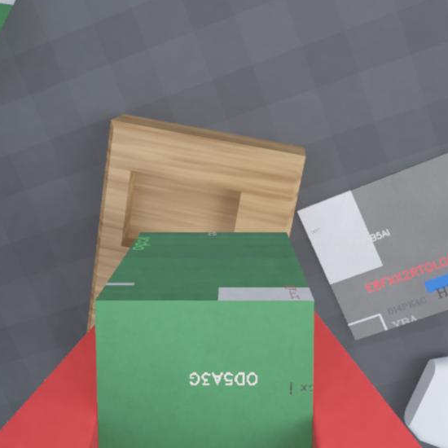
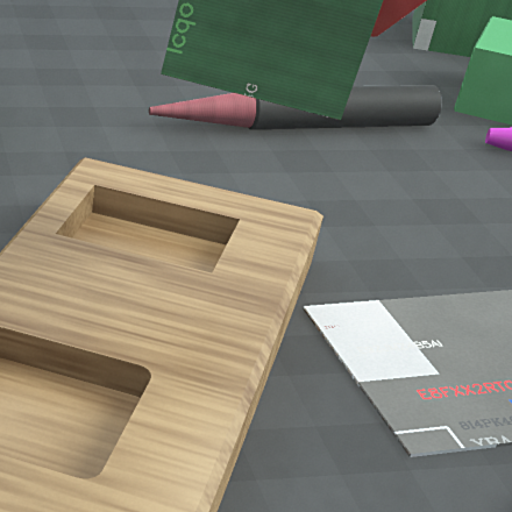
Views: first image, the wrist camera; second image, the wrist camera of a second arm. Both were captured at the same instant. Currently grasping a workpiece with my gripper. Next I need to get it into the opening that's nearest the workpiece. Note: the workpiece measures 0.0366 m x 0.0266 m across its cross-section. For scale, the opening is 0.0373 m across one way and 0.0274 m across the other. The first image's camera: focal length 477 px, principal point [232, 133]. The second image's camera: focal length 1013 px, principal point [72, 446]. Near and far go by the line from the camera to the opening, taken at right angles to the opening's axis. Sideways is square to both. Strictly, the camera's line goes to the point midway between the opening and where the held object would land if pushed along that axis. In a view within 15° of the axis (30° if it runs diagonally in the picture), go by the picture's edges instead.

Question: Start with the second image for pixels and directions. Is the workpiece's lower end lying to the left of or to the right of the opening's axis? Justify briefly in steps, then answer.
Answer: Leading end at [251, 80], opening at [149, 226]
Gap along the axis ≈ 37.9 mm
Pushed straight in, it lands at [221, 241]
Its miss has a component of 73.1 px to the right
Scale that way ≈ 4.29 px/mm
Offset = 73.1 / 4.29 = 17.0 mm
=> right

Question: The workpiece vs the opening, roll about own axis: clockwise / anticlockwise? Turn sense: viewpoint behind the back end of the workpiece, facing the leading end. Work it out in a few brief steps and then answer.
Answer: Across its leading end, its midline runs from [166, 58] to [337, 102]
Matched to the opening, that would run from [169, 55] to [337, 105]
So it's rolled about 10° anticlockwise
=> anticlockwise

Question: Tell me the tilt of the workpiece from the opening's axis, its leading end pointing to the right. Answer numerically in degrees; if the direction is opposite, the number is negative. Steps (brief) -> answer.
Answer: Leading end at [251, 80]
10 mm back along its center line: [266, 30]
If it were straight, that would be at [261, 31]
The difference has a component of 5.5 px to the right
At about 4.99 px/mm, that's 5.5 / 4.99 = 1.1 mm
Its back end leans asin(1.1 / 10) = 6° that way, so its leading end points to the left
=> -6

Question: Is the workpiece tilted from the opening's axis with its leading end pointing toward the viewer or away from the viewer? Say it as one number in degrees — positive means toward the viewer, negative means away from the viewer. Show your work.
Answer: If it were straight, the workpiece would be seen about 70° from end-on
It's seen about 76° from end-on
Its back end leans 76 - 70 = 6° away from the viewer, so its leading end points toward the viewer
=> 6

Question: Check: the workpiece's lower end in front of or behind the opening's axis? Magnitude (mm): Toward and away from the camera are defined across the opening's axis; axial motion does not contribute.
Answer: in front, 2.2 mm

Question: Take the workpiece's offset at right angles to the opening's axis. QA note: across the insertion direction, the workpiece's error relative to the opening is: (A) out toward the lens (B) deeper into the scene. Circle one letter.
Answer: A

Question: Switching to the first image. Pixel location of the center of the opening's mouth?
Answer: [179, 219]

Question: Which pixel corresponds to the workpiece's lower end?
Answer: [213, 283]

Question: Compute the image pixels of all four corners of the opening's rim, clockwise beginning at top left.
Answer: [130, 170], [241, 191], [227, 268], [120, 246]

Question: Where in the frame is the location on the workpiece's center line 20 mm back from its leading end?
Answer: [210, 320]

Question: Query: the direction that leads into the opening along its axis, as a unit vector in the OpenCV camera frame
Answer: [0.11, -0.19, 0.98]

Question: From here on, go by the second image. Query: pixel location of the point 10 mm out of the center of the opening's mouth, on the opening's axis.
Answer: [155, 187]

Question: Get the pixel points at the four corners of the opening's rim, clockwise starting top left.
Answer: [94, 184], [240, 219], [212, 273], [55, 233]

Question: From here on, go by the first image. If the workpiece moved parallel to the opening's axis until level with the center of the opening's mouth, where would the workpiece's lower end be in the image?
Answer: [230, 226]

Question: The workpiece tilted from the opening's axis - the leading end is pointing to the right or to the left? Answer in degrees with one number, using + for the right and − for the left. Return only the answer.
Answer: -3

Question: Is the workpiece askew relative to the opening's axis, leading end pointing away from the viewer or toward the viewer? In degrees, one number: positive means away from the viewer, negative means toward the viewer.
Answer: 8
